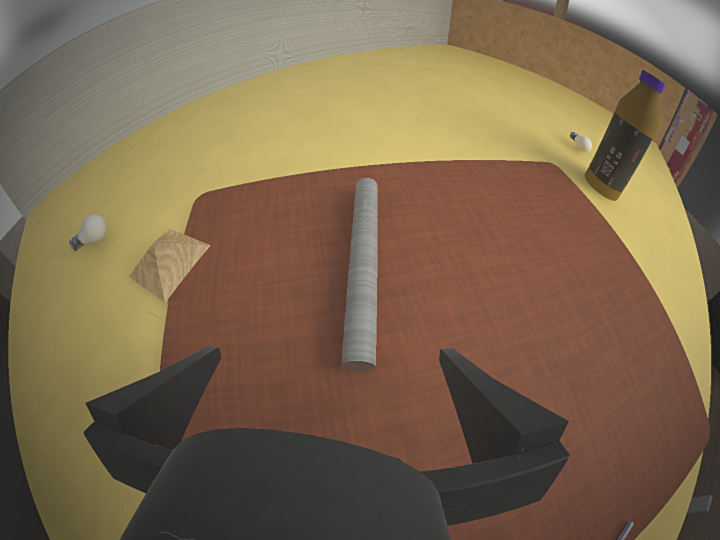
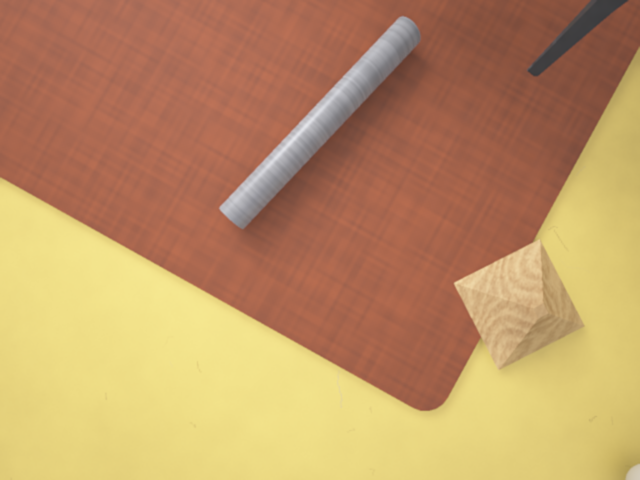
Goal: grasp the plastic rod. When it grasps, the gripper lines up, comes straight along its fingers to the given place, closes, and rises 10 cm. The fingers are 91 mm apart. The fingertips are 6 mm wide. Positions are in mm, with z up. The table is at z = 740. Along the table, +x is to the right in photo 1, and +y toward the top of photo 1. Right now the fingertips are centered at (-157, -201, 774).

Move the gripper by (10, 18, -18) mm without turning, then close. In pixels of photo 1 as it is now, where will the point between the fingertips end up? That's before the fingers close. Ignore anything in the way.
(353, 335)

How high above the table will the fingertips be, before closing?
16 mm

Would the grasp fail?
Yes.

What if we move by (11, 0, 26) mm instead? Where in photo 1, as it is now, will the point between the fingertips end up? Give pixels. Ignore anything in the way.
(354, 329)

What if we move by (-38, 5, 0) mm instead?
(238, 341)

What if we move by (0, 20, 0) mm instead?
(328, 313)

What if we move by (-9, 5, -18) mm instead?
(310, 359)
